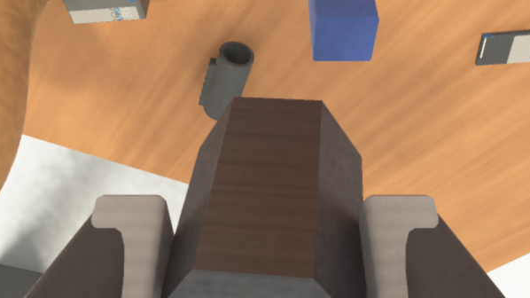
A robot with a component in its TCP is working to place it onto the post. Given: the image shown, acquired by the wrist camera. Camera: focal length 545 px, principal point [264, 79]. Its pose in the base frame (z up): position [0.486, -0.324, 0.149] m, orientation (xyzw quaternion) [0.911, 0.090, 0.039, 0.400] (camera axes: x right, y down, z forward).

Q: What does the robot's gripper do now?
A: Tilt the component's rear end 5° right and 9° farther from the camera, pivoting on its leading end. Roll it 3° clockwise, as seen from its rear end. Move the component 11 mm right and 5 mm closer to the camera. Then slide it straight on.
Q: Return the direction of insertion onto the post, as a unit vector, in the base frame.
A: [0.00, 0.00, -1.00]
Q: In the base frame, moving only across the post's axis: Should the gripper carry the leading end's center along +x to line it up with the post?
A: yes
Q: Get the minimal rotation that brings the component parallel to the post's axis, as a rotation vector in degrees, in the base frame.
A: [7, 8, 0]
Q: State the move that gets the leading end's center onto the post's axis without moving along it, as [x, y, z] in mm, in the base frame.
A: [8.9, 8.3, 0.0]
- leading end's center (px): [279, 150]
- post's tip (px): [344, 40]
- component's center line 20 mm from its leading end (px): [263, 275]
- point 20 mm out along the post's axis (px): [359, 144]
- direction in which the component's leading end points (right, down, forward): [0.11, -0.62, 0.78]
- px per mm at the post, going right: 6.5
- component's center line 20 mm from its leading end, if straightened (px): [282, 289]
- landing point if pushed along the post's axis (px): [277, 68]
